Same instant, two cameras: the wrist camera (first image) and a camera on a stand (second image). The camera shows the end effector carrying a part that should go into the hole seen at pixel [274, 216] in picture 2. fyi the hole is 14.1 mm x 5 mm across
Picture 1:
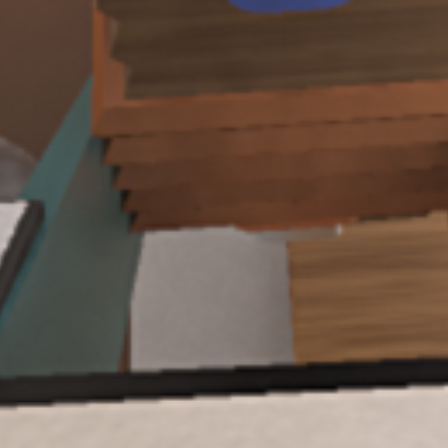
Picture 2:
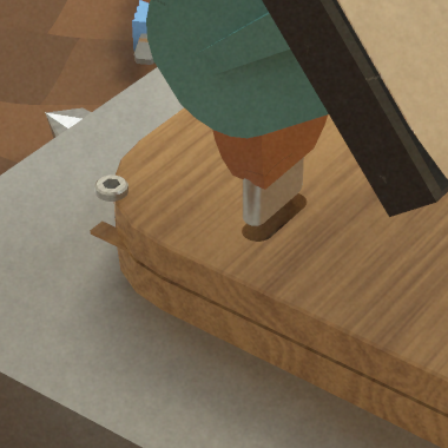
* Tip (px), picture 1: (295, 230)
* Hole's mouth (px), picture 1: (389, 203)
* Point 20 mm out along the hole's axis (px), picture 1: (397, 146)
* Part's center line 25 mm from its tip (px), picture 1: (292, 149)
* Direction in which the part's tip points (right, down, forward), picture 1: [-0.03, 0.47, 0.88]
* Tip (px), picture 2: (272, 203)
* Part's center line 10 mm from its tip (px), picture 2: (274, 145)
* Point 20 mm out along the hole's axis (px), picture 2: (277, 111)
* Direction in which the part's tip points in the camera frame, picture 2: [-0.10, 0.76, 0.64]
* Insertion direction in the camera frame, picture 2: [-0.10, 0.76, 0.64]
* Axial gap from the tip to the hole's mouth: 16.2 mm
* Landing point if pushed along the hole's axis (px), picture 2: (271, 288)
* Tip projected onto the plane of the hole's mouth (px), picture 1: (297, 271)
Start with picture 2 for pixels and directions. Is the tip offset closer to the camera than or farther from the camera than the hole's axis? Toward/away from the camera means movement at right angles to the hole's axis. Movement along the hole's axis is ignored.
Closer
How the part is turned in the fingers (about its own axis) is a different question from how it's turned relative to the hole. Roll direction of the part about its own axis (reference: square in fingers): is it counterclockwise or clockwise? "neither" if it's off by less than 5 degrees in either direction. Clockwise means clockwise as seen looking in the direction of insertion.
neither
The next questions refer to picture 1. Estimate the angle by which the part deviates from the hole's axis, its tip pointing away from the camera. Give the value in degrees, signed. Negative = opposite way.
0.0
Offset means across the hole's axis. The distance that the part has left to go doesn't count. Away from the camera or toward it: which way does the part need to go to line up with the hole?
away
